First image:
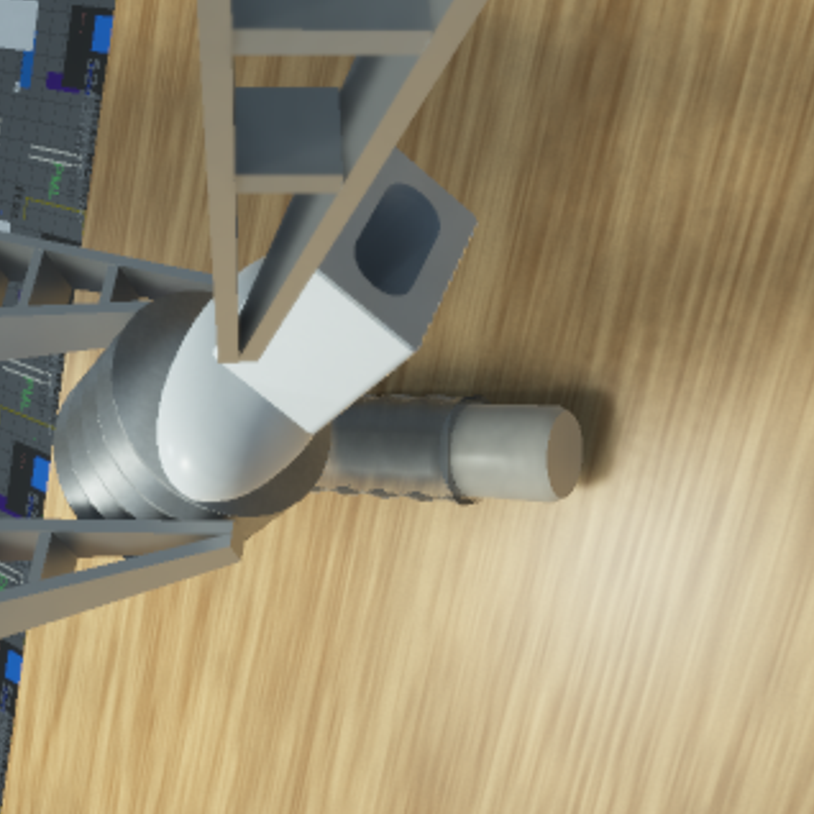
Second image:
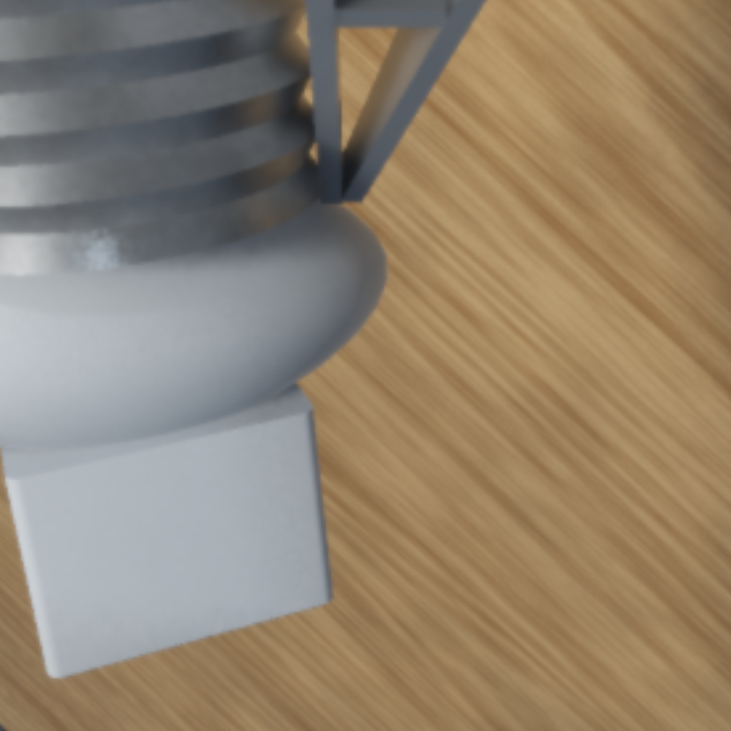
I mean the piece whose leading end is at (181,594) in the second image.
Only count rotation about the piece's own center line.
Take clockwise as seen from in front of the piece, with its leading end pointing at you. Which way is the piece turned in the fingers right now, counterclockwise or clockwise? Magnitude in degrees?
19 degrees clockwise
